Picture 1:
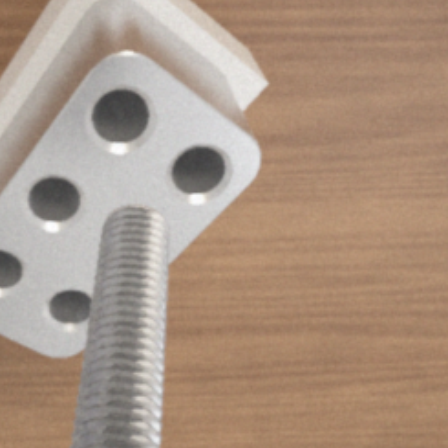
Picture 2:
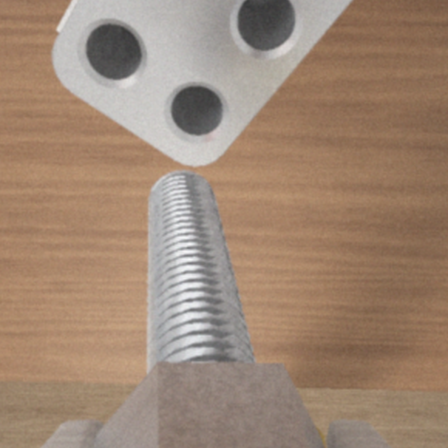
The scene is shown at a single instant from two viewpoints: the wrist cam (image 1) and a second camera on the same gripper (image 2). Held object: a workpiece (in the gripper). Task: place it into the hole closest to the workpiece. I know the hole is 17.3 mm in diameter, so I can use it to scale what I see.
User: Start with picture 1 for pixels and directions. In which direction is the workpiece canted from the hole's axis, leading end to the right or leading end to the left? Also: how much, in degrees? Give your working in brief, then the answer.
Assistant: Leading end at (135, 229)
50 mm back along its center line: (118, 414)
If it were straight, that would be at (159, 394)
The difference has a component of 44.2 px to the left
At about 5.61 px/mm, that's 44.2 / 5.61 = 7.9 mm
Its back end leans asin(7.9 / 50) = 9° that way, so its leading end points to the right
So: right, 9 deg
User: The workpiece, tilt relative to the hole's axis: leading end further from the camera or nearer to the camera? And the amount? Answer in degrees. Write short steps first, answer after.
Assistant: Leading end at (135, 229)
50 mm back along its center line: (118, 414)
If it were straight, that would be at (159, 394)
The difference has a component of 17.6 px further from the camera
At about 3.6 px/mm, that's 17.6 / 3.6 = 4.9 mm
Its back end leans asin(4.9 / 50) = 6° that way, so its leading end points nearer to the camera
So: nearer, 6 deg
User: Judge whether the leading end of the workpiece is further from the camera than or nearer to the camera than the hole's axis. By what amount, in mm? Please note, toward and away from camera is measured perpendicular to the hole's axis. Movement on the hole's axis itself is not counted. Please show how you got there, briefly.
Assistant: Picture 1: leading end at (135, 229), hole at (121, 120)
Picture 2: leading end at (182, 199), hole at (196, 113)
Let g be the gap along the axis, d the offset away from picture 1's camera, and s the offset to the right in picture 1
s ≈ -0.2 mm
In picture 1 it looks 24.5 mm out along the axis: 0.44 g + 0.9 d = 24.5
In picture 2 it looks 20.4 mm out along the axis: 0.4 g - 0.87 d + 0.3 s = 20.4
Solving: g = 53.5 mm, d = 1.1 mm
So: further, 1.1 mm
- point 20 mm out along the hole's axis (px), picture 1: (125, 153)
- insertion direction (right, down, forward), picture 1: [-0.04, -0.67, 0.74]
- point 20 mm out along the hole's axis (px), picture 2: (192, 141)
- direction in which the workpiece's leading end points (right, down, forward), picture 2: [-0.10, -0.47, 0.87]
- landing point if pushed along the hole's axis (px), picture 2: (196, 110)
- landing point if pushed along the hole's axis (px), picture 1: (120, 123)
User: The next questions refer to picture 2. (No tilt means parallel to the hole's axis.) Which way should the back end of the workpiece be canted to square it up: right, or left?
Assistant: It should be canted left.
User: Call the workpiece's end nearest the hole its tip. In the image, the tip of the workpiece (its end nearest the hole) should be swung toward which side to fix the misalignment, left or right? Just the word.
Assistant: right
